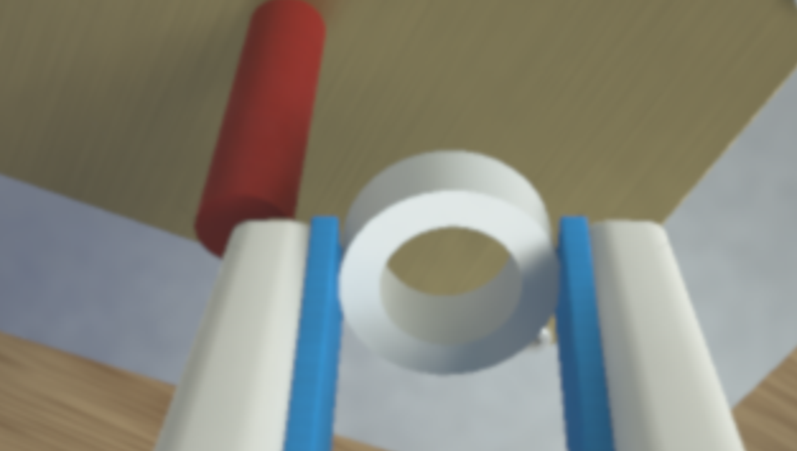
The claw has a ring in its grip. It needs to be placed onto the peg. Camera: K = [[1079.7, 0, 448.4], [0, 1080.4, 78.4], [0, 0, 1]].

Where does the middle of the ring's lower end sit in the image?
(446, 240)
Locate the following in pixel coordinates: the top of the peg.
(243, 230)
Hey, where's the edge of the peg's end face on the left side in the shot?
(193, 226)
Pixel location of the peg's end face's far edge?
(242, 265)
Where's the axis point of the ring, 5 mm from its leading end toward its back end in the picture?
(449, 274)
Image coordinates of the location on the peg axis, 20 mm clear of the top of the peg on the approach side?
(200, 424)
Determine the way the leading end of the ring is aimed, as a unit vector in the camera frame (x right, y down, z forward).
[-0.05, -0.42, 0.91]
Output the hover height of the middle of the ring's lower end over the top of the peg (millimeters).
1.9
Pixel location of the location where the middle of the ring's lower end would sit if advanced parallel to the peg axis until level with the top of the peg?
(446, 225)
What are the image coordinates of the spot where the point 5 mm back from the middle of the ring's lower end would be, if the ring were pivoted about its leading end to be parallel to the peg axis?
(446, 284)
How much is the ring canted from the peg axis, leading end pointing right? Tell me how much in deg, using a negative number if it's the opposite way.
-1
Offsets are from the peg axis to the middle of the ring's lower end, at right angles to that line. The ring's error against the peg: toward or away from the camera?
Toward
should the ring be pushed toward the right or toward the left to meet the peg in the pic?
toward the left
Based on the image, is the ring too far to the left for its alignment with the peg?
No
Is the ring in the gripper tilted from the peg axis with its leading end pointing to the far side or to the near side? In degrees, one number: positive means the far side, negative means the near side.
12
